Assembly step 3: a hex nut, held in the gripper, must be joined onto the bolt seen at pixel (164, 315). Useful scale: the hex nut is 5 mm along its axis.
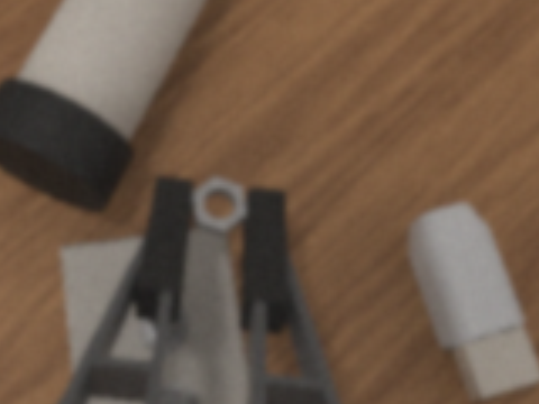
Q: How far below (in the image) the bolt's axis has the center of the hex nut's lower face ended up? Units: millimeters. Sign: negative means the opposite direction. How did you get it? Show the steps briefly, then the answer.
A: Lower end at (218, 210), bolt at (164, 315)
Gap along the axis ≈ 1.6 mm
Pushed straight on, it lands at (217, 213)
Its miss has a component of 103.6 px toward the top of the picture
Scale that way ≈ 5.01 px/mm
Offset = 103.6 / 5.01 = 20.7 mm
Answer: -20.7
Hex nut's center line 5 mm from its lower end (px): (219, 203)
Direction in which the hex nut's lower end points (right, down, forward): [-0.07, 0.31, 0.95]
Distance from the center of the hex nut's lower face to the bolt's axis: 23.0 mm
